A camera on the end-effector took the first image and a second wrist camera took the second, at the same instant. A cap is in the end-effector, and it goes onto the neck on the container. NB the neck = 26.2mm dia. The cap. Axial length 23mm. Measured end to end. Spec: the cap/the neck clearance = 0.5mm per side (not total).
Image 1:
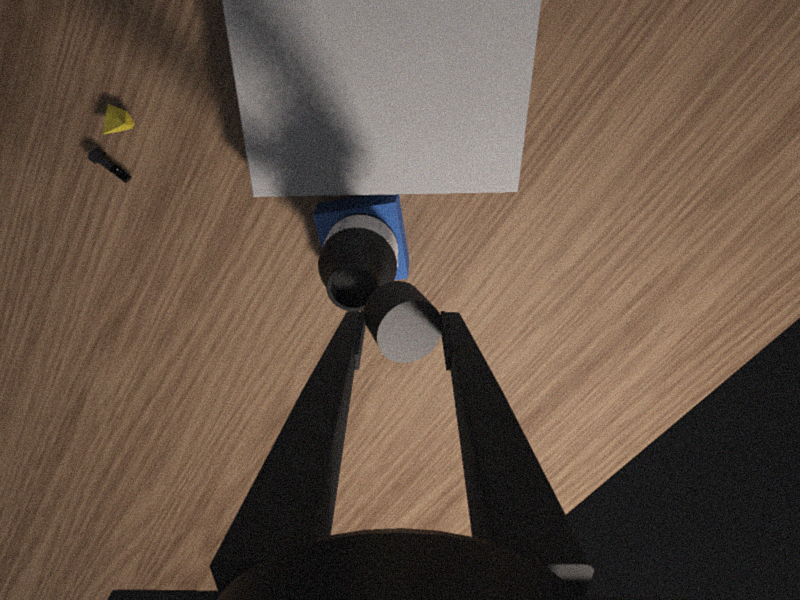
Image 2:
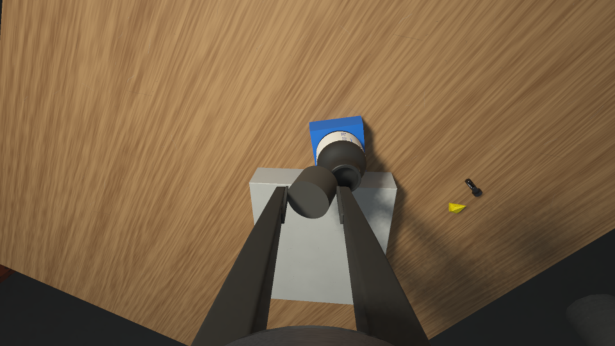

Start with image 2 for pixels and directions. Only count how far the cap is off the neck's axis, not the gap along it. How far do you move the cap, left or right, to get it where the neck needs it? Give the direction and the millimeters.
20 mm right
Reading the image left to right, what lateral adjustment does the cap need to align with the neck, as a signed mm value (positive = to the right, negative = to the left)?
+20 mm
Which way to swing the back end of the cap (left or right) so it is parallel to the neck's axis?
right
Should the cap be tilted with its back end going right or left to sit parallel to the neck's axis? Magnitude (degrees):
right, 20°
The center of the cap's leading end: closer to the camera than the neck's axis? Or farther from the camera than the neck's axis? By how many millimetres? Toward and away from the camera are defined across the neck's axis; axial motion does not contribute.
closer, 7 mm
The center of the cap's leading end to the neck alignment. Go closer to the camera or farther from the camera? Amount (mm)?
farther, 7 mm
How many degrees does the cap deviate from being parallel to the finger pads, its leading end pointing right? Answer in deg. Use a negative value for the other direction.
20
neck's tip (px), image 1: x=352, y=289
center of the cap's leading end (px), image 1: x=393, y=310
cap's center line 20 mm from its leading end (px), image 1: x=408, y=329
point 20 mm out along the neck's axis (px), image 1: x=347, y=309
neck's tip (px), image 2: x=344, y=179
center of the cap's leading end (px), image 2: x=318, y=183
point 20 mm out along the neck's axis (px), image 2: x=347, y=193
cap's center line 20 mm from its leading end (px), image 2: x=308, y=198
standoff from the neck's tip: 14 mm
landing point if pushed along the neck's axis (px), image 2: x=318, y=175
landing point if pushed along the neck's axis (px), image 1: x=394, y=296
